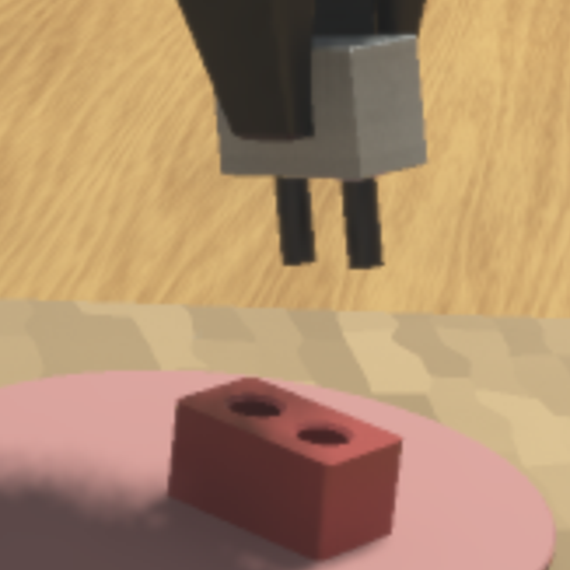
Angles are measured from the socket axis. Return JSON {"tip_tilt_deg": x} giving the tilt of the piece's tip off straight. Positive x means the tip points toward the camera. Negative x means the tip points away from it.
{"tip_tilt_deg": 9}
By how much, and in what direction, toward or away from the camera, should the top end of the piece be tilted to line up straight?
9° toward the camera
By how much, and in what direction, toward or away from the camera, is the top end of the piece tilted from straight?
9° away from the camera
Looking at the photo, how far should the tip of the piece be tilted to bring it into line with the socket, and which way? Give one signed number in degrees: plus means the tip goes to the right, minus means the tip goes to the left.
-11°
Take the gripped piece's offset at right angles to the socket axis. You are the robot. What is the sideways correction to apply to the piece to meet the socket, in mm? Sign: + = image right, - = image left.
-3.4 mm
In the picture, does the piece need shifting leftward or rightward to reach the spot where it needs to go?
It needs shifting leftward.
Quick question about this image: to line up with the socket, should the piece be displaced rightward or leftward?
It should be displaced leftward.
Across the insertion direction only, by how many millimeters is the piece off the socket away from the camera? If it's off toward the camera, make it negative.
-2.5 mm
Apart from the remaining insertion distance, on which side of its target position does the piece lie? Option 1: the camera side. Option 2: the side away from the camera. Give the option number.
1
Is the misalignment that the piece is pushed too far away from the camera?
No
